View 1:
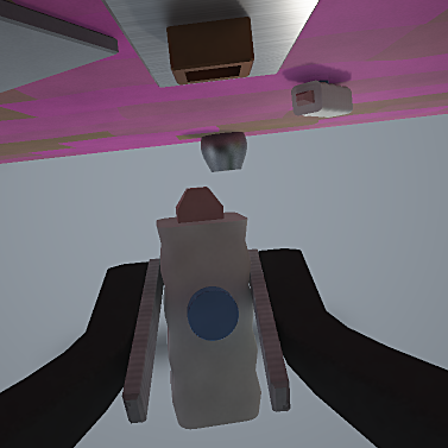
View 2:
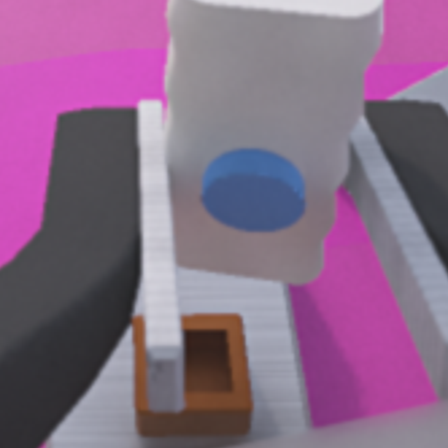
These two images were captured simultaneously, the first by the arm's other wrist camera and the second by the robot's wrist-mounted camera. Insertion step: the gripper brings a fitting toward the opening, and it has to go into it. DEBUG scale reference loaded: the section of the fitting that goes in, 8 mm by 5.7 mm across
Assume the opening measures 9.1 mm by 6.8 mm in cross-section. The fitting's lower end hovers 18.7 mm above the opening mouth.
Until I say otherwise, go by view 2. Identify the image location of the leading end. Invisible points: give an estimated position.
(238,238)

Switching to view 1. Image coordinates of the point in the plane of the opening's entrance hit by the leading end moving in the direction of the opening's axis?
(185,83)

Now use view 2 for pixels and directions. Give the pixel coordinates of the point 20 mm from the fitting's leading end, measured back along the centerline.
(254,115)

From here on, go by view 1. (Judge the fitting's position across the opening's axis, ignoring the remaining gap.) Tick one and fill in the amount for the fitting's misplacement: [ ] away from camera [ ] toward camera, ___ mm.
Away from camera, 4.3 mm

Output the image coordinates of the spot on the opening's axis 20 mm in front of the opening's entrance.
(225,193)

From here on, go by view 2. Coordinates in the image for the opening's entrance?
(190,360)

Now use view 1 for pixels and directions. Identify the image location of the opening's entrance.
(213,74)

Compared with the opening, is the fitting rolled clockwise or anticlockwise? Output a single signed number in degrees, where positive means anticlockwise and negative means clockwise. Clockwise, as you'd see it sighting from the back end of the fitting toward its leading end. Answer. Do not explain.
-8.9

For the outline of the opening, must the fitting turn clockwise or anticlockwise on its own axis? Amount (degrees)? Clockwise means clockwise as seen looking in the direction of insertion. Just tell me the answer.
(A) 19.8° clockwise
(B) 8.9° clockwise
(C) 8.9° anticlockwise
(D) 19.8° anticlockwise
C

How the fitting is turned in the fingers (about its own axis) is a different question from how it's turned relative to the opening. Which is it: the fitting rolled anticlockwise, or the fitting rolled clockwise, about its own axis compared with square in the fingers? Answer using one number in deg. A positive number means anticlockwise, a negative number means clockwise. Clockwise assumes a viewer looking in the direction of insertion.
-8.9

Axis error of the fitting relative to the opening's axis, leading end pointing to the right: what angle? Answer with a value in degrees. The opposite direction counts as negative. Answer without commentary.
1.4

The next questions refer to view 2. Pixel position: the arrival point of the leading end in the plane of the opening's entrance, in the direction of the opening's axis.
(229,322)

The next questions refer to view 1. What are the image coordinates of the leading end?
(196,187)

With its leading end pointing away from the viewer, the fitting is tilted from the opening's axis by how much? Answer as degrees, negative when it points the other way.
-1.2
